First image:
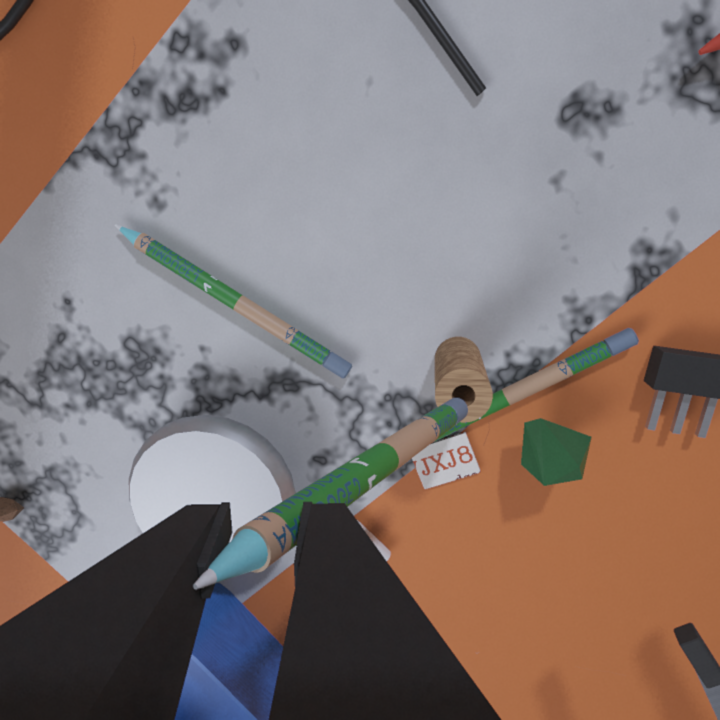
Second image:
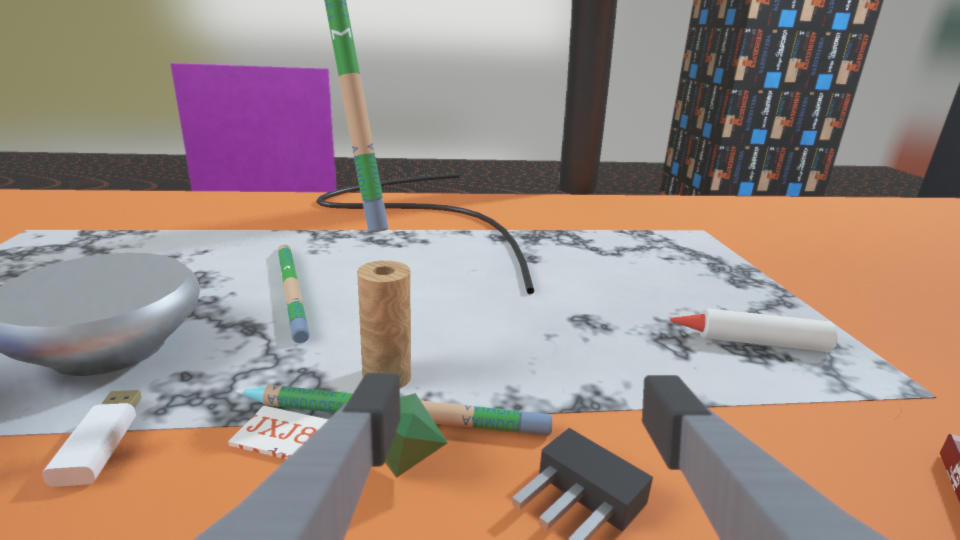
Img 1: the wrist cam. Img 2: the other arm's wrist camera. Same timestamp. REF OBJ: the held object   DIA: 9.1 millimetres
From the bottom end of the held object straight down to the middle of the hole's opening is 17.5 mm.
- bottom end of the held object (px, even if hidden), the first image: (457, 408)
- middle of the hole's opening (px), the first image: (463, 396)
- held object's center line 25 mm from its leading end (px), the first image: (435, 423)
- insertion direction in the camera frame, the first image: [0.12, -0.27, 0.95]
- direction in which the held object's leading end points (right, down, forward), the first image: [0.46, -0.13, 0.88]
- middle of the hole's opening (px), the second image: (383, 270)
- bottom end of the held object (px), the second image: (378, 231)
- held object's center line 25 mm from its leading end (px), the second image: (368, 175)
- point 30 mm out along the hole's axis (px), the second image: (382, 206)
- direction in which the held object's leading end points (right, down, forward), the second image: [0.17, 0.98, 0.10]
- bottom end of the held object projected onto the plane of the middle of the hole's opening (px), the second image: (379, 268)
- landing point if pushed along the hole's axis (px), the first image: (455, 393)
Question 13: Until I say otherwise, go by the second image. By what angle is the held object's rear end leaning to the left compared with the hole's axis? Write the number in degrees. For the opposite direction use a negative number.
9
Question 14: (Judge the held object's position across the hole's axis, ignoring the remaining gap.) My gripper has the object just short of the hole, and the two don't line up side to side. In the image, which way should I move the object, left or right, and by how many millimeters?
Right, 1.8 mm
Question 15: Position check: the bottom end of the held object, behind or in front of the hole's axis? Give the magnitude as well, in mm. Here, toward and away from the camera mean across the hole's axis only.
3.0 mm behind
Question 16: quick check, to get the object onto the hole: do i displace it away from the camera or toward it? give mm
toward the camera, 3.0 mm
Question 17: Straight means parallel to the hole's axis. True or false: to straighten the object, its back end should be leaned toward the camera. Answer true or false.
true
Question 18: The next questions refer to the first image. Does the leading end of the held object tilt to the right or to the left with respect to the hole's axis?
right
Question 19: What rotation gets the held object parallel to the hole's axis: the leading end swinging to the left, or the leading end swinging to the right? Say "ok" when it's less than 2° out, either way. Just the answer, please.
left
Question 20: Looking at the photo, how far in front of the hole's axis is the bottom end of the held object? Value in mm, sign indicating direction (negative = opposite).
1.4
